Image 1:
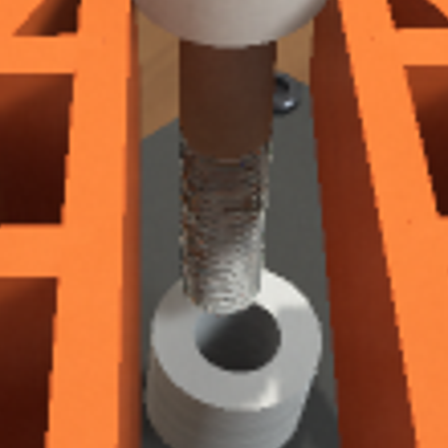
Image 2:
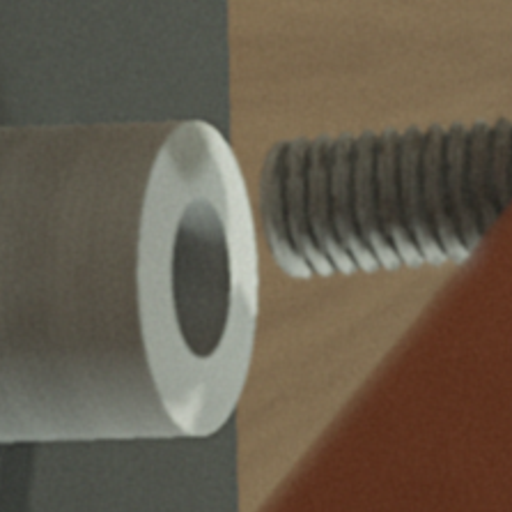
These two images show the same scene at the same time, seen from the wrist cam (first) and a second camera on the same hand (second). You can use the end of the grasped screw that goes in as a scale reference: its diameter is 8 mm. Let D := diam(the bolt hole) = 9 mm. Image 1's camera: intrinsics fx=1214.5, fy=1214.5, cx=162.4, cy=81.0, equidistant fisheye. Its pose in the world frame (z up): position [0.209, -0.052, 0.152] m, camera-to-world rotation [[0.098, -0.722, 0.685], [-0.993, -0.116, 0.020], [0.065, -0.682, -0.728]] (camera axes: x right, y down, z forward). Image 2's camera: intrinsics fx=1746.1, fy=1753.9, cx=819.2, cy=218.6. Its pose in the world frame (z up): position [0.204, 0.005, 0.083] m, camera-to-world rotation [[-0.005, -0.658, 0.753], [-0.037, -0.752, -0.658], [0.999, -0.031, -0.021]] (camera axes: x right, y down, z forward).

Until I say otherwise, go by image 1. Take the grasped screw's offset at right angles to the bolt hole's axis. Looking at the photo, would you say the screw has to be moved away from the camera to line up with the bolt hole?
No
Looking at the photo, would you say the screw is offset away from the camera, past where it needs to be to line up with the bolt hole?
Yes
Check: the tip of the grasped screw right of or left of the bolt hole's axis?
Left
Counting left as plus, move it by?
-2.6 mm
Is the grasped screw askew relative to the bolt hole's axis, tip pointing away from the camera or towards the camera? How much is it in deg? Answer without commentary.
1 degree away
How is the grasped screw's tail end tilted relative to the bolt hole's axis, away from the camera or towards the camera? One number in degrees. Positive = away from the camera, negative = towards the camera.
-1
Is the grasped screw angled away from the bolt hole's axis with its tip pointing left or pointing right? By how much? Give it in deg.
5 degrees right
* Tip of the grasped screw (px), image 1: x=221, y=283
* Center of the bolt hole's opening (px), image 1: x=237, y=334
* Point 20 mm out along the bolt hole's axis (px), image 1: x=263, y=218
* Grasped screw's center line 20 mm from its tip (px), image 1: x=224, y=157
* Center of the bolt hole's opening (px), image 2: x=202, y=277
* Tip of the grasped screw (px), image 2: x=286, y=208
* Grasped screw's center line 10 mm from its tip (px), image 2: x=460, y=192
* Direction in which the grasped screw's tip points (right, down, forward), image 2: [-0.99, 0.09, 0.09]
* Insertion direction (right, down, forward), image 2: [-1.00, 0.03, 0.02]
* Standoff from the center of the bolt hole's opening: 4.6 mm
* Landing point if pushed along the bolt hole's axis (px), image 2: x=205, y=210
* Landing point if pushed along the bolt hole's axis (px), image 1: x=216, y=308
